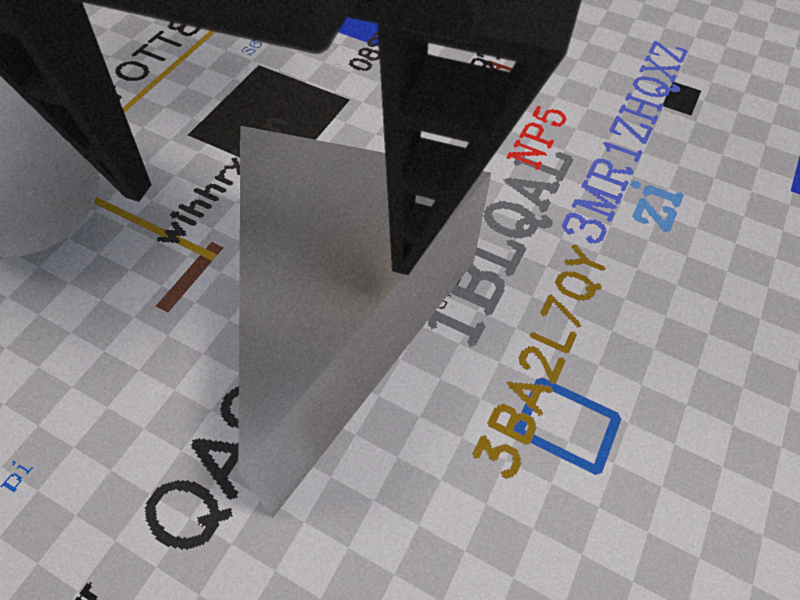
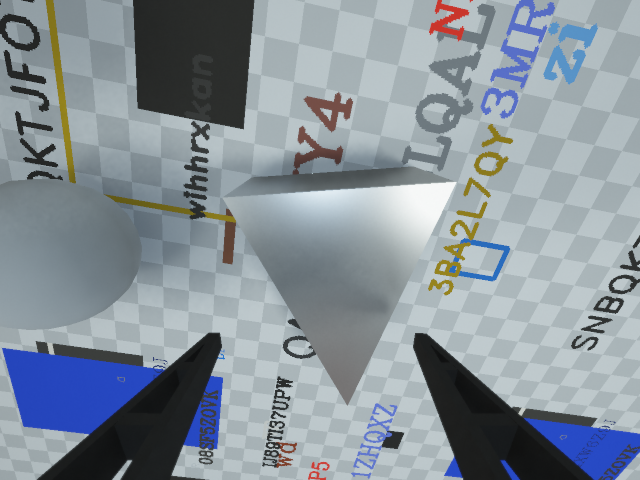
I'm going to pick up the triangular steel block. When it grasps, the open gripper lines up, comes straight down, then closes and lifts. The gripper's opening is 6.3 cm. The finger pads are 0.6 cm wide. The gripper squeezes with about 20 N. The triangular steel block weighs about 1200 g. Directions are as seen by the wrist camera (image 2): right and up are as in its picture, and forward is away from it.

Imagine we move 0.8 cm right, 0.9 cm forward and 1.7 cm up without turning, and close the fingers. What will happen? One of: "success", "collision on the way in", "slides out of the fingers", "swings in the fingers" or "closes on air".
closes on air
